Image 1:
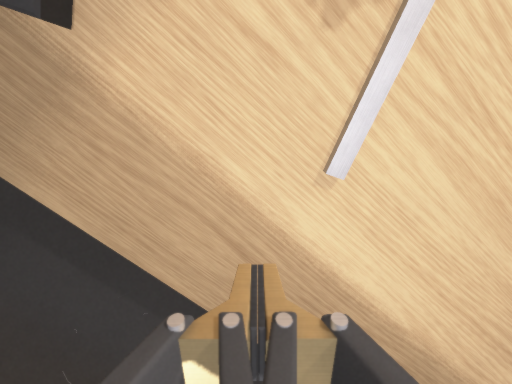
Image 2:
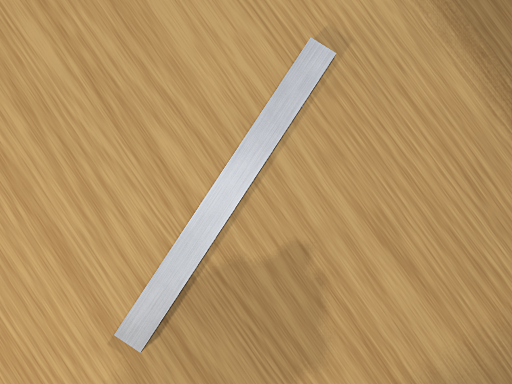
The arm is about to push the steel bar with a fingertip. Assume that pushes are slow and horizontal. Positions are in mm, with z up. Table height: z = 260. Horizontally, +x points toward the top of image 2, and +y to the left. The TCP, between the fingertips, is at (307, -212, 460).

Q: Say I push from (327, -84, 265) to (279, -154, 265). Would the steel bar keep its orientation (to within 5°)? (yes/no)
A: no

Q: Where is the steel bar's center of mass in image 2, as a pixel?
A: (228, 191)
